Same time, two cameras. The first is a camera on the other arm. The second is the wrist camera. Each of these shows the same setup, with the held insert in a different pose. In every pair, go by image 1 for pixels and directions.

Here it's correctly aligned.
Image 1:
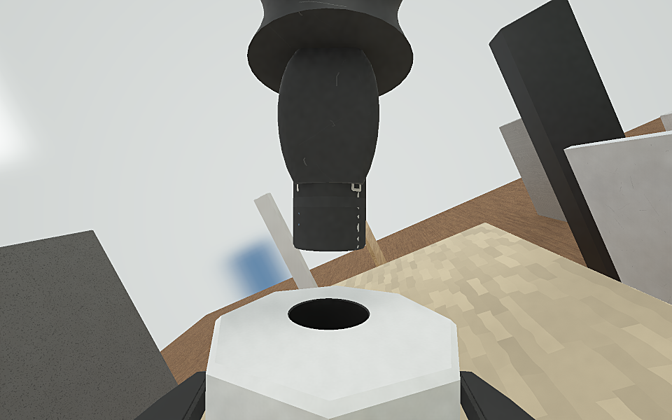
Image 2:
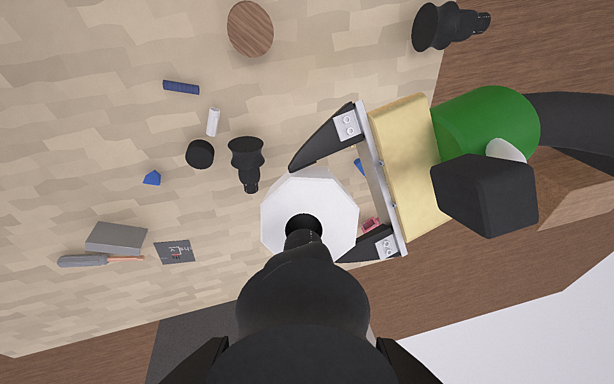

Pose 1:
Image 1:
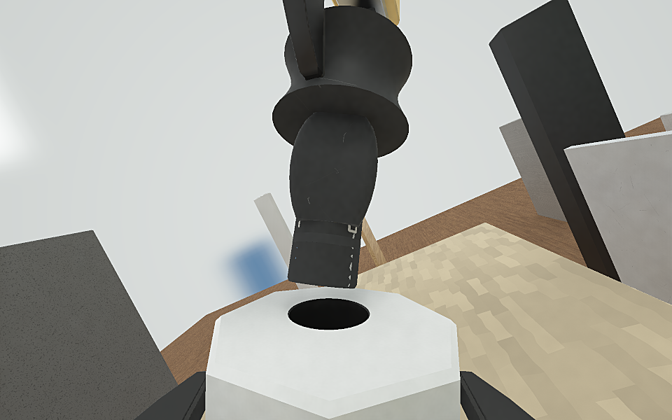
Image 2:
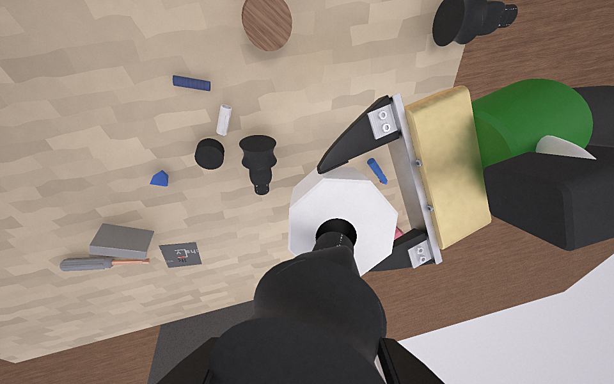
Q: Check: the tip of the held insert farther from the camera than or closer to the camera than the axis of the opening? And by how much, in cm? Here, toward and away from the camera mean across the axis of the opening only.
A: 0.3 cm farther

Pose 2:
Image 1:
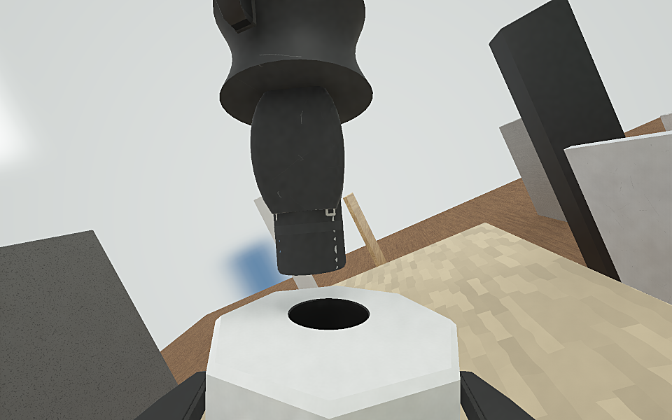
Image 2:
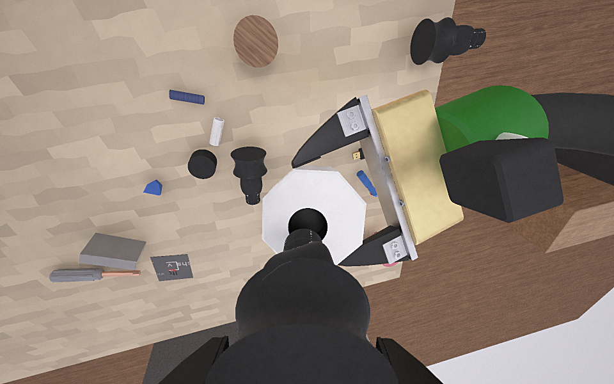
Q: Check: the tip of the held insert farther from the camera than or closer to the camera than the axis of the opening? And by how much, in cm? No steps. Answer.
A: 0.5 cm farther

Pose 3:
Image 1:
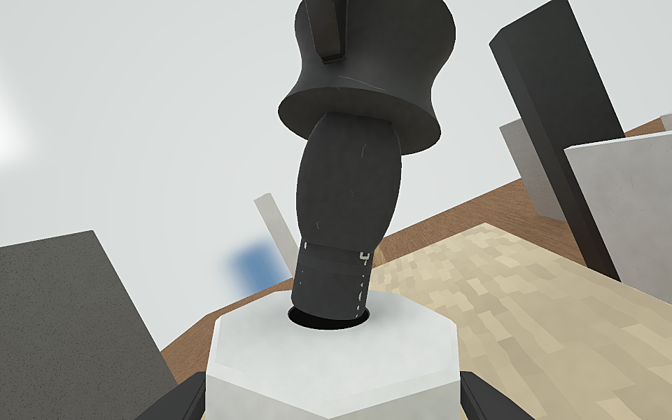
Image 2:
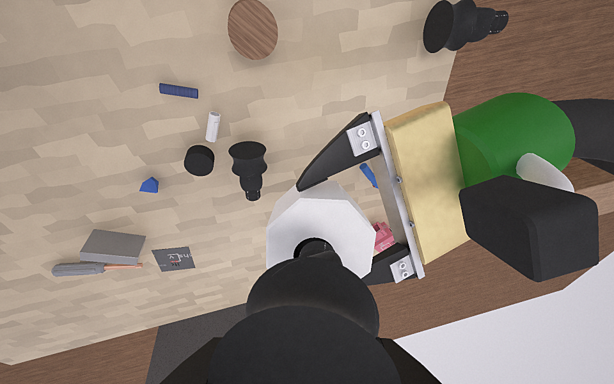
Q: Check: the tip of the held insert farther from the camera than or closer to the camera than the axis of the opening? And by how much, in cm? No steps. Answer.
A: 0.2 cm closer

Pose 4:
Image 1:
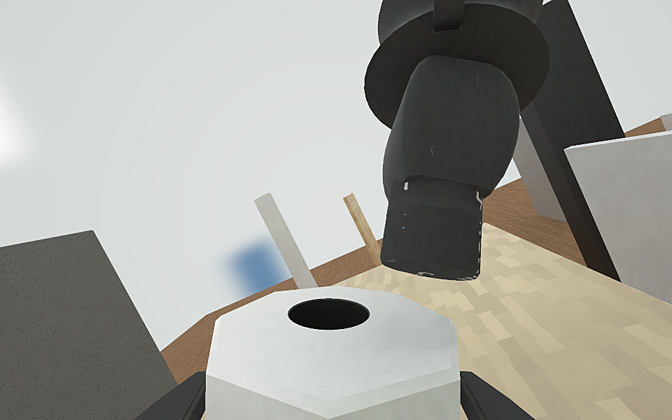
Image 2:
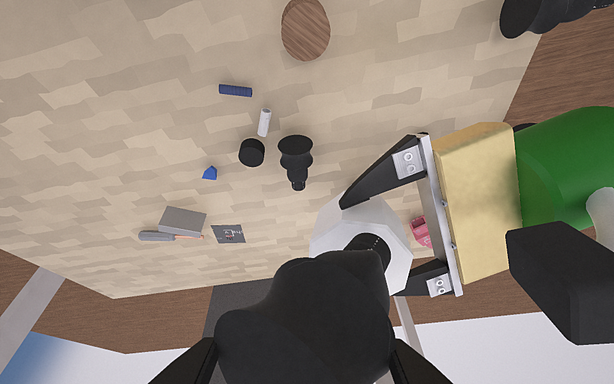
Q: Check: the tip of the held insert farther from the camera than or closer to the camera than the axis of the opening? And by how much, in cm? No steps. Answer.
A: 1.5 cm closer
